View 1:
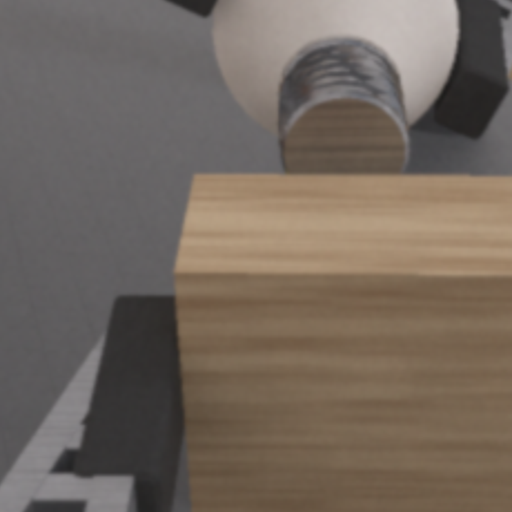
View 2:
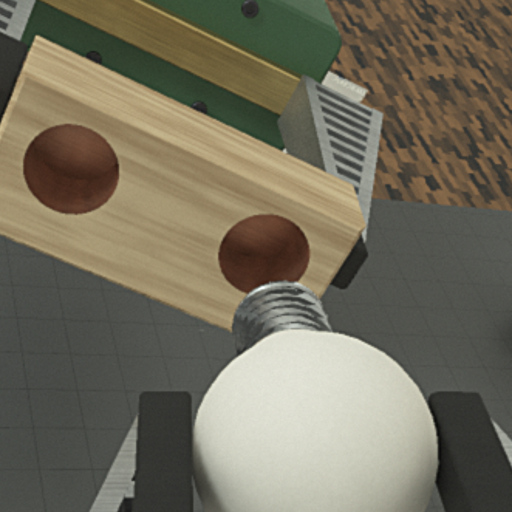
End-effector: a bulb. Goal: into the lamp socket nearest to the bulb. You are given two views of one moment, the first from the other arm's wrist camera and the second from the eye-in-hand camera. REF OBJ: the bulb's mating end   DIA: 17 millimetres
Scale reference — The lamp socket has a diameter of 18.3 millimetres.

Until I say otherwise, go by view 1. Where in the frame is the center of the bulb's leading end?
(344, 152)

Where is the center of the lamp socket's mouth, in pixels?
(339, 284)

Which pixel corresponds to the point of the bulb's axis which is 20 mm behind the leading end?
(339, 82)

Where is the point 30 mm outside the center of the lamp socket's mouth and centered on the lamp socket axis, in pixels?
(343, 160)

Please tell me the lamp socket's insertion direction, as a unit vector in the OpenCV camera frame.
[-0.01, 0.55, -0.83]

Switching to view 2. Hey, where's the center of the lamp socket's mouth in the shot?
(264, 256)

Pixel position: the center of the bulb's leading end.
(278, 320)

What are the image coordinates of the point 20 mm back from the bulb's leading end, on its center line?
(294, 384)

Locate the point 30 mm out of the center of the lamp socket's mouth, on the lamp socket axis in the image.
(275, 334)

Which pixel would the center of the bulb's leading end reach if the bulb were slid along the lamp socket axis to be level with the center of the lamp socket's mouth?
(267, 247)

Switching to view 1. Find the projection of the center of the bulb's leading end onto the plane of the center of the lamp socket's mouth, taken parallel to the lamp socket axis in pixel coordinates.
(341, 268)

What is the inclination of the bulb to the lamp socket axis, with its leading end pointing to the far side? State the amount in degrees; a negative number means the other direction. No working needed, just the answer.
1

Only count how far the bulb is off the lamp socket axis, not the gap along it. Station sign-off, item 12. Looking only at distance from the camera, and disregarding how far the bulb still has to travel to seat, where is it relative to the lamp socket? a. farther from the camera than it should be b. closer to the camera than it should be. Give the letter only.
b

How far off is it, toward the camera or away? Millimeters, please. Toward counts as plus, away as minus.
+2.0 mm

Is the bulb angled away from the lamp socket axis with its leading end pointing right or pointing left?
Right
